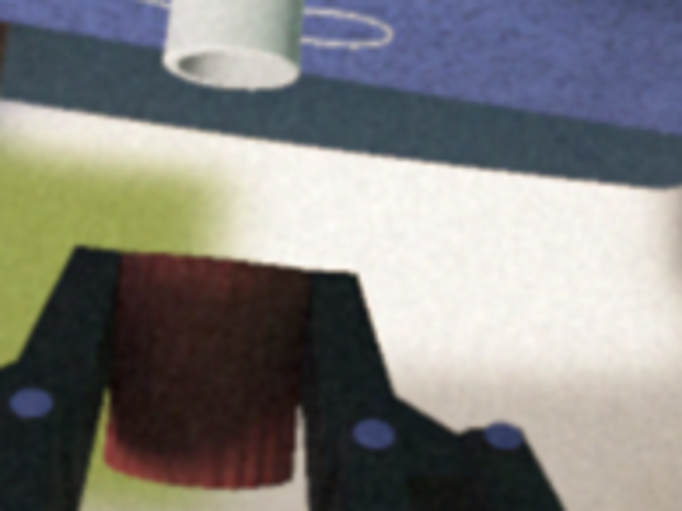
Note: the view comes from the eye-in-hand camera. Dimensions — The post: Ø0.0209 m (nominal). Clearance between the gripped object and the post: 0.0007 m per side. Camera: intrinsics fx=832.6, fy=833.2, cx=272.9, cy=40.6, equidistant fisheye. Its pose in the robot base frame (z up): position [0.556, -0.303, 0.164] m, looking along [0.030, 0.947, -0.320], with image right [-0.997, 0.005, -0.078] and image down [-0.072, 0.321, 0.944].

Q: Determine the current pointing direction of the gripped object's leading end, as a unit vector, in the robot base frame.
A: [0.00, 0.00, -1.00]
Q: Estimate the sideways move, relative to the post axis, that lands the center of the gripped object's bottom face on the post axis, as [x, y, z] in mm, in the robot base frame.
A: [0.3, -0.1, 0.0]
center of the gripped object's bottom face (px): (216, 262)
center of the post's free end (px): (231, 70)
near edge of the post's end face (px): (233, 50)
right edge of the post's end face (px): (296, 76)
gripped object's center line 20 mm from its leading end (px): (204, 396)
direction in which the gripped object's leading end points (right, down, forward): [0.08, -0.94, 0.32]
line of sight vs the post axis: 73.6 degrees
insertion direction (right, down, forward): [0.08, -0.94, 0.32]
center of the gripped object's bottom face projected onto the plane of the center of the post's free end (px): (233, 70)
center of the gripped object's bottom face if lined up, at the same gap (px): (213, 262)
